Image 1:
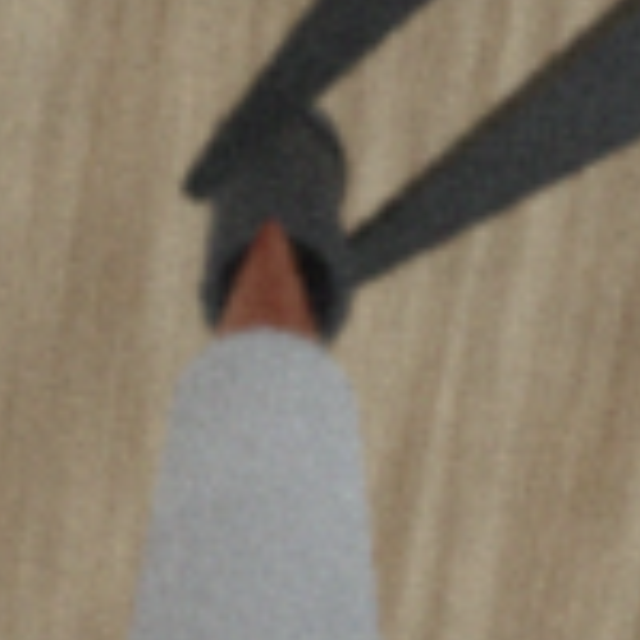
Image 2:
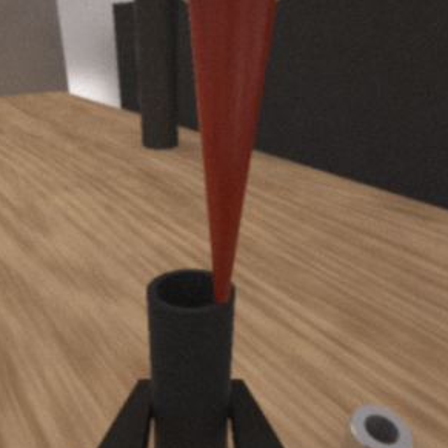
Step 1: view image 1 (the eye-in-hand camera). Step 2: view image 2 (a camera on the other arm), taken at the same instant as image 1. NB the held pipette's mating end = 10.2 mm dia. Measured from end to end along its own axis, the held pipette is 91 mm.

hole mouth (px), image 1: (276, 294)
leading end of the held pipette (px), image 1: (271, 232)
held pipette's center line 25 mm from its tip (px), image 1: (267, 332)
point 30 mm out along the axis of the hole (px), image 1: (277, 428)
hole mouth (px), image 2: (190, 288)
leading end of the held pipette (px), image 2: (221, 300)
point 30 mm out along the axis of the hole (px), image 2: (190, 91)
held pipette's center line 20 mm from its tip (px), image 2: (226, 170)
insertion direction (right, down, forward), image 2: [0.00, 0.92, 0.39]
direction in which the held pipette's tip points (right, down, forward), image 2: [0.00, 0.93, 0.37]
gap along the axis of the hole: 0.2 mm
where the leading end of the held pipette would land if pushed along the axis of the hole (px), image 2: (221, 301)
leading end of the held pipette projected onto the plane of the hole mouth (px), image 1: (271, 231)

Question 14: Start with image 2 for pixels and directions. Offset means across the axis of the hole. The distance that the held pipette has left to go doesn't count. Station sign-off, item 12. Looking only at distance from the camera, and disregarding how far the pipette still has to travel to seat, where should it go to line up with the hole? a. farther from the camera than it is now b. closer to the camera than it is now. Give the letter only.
a

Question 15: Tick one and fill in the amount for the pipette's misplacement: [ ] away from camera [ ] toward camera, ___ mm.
Toward camera, 3.7 mm

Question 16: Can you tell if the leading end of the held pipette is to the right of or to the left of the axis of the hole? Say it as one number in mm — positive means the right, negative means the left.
+4.9

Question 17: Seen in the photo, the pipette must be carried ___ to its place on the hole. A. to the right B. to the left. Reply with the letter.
B

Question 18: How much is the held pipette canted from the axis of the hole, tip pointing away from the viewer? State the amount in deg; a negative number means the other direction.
-1.0
